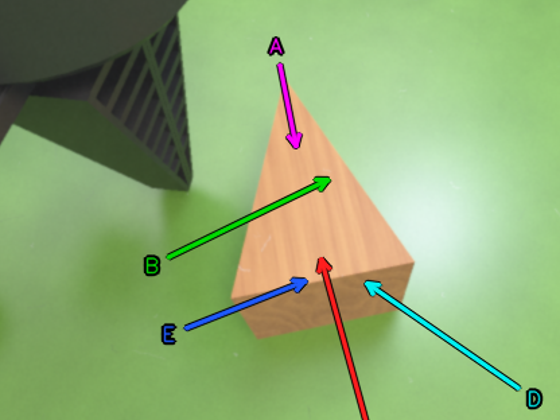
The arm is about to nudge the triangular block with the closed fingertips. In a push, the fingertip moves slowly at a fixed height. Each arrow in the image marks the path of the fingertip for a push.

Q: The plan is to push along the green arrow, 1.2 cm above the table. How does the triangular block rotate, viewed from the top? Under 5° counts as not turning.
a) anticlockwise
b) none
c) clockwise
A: c

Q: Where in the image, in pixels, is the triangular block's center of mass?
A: (313, 233)

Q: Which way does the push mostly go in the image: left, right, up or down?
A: right

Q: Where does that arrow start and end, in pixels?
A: From (168, 257) to (327, 179)
